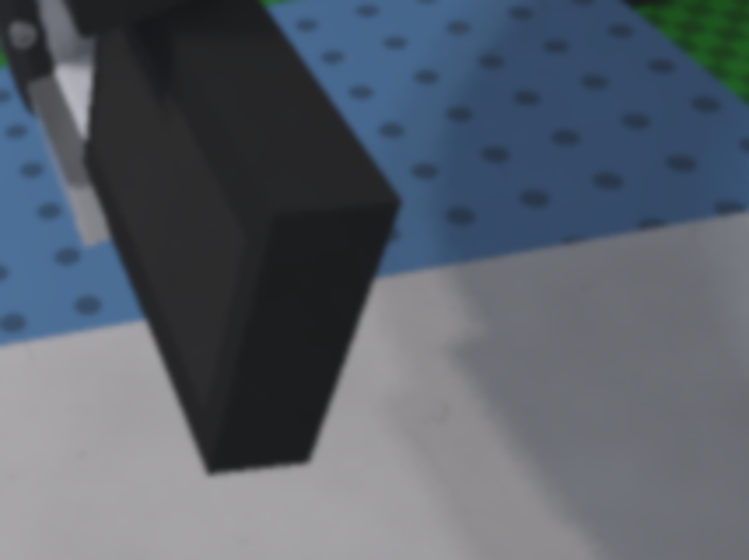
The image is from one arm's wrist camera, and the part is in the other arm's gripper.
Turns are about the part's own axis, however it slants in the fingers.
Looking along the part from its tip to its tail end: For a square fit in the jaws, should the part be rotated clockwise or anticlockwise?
anticlockwise
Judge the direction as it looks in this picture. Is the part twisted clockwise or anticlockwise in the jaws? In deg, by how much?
clockwise, 16.7 degrees
